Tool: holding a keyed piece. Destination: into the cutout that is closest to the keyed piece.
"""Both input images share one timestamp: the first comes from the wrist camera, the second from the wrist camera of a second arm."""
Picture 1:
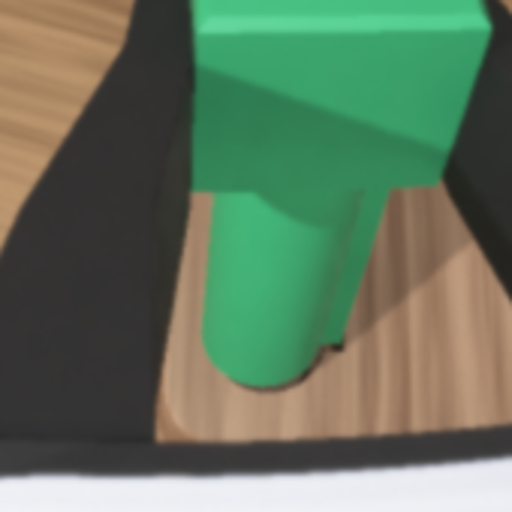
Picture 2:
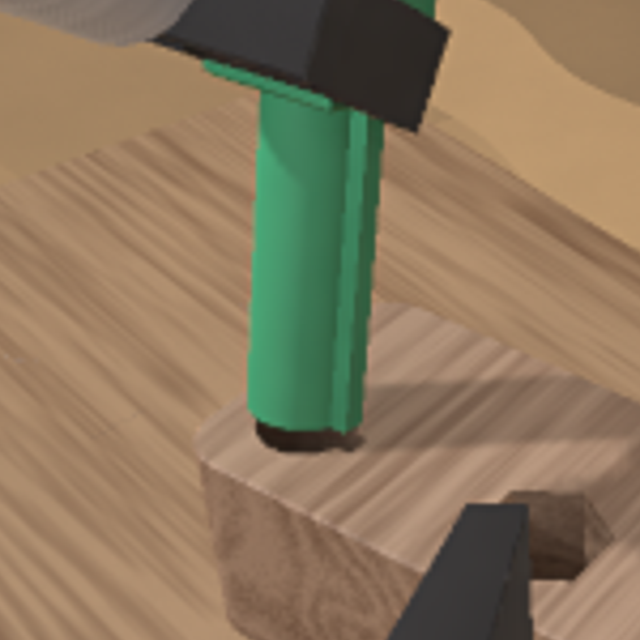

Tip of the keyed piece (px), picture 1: (260, 334)
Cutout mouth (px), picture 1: (267, 335)
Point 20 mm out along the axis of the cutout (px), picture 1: (283, 312)
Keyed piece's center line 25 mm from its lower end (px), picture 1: (274, 261)
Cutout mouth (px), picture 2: (307, 421)
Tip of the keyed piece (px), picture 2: (299, 409)
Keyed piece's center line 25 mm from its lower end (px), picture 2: (306, 290)
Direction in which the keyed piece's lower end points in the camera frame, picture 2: [-0.16, 0.89, 0.44]
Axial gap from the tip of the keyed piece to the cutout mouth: 3 mm
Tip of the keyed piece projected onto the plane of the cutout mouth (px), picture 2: (300, 419)
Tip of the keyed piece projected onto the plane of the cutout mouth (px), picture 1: (258, 337)

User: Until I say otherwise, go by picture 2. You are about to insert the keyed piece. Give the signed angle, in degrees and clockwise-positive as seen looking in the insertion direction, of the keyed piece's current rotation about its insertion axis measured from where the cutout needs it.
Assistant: -3°

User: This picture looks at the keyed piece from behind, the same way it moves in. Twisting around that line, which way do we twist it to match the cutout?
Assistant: Clockwise.

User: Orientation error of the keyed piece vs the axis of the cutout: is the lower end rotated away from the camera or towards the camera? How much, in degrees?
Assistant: 12 deg towards

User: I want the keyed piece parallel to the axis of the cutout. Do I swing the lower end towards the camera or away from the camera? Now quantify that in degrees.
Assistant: 12 deg away
